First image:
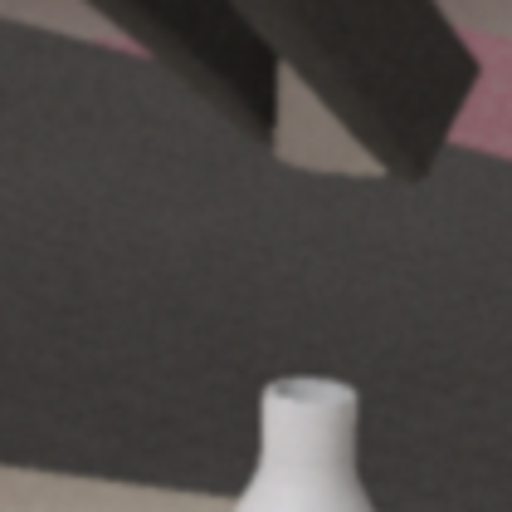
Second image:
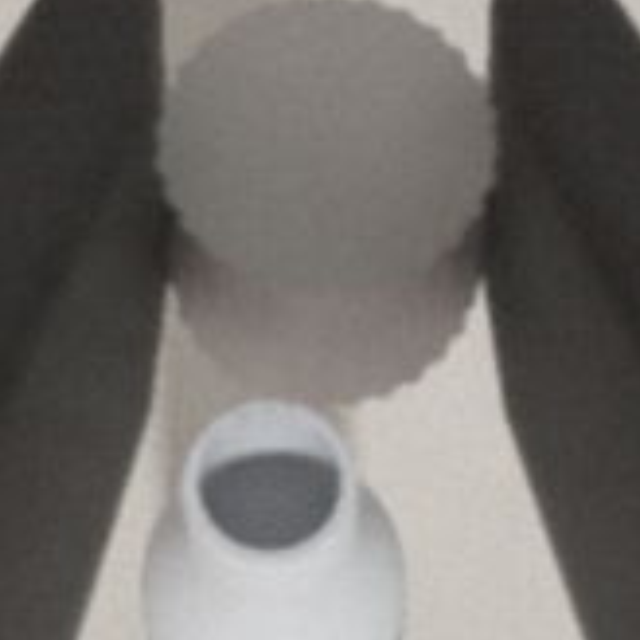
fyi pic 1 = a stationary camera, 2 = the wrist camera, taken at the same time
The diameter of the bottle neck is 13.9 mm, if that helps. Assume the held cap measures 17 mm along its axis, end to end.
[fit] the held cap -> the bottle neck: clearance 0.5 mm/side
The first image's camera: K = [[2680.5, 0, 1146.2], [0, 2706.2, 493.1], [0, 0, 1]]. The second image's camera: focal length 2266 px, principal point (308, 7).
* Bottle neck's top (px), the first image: (310, 391)
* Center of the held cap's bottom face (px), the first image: (343, 159)
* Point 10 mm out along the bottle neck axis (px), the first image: (313, 330)
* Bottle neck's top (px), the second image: (269, 480)
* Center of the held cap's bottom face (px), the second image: (325, 262)
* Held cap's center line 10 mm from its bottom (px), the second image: (326, 190)
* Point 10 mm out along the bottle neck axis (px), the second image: (267, 433)
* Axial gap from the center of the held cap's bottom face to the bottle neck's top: 38 mm
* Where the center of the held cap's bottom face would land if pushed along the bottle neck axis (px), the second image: (322, 473)
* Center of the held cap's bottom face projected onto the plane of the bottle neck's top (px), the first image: (333, 397)
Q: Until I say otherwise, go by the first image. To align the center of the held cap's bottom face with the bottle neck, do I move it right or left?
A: Left
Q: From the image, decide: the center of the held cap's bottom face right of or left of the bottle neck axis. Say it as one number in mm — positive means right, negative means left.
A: 3
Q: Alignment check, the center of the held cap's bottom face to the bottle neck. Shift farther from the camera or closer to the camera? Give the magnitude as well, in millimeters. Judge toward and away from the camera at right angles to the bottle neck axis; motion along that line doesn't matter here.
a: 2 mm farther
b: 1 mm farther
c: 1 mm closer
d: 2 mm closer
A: a
